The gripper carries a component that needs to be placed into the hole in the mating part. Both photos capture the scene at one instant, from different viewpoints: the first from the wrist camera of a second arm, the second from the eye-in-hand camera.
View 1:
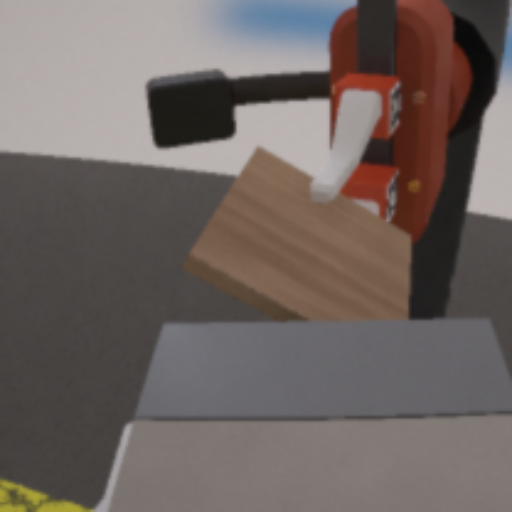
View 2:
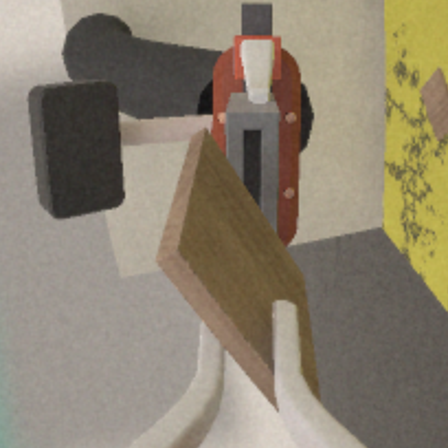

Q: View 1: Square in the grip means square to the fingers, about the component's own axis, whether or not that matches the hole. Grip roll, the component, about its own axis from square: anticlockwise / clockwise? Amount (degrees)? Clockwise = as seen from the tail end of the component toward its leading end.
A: anticlockwise, 31 degrees

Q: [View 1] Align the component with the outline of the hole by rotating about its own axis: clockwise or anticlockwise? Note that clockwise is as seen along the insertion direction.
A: clockwise

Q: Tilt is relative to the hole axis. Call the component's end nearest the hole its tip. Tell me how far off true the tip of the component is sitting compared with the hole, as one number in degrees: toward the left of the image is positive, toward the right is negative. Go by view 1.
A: 8°
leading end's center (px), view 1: [296, 322]
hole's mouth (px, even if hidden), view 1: [327, 350]
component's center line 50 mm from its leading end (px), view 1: [327, 214]
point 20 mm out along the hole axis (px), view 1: [326, 293]
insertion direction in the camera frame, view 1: [0.01, 0.59, -0.81]
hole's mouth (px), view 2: [252, 220]
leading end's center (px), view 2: [251, 209]
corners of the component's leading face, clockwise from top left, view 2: [191, 135], [206, 126], [303, 275], [290, 281]
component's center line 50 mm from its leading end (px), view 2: [251, 323]
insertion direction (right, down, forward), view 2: [0.04, -0.29, 0.96]
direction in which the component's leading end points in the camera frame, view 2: [0.04, -0.43, 0.90]
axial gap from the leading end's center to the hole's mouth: 9.1 mm
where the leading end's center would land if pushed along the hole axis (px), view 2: [251, 199]
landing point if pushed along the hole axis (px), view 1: [294, 350]
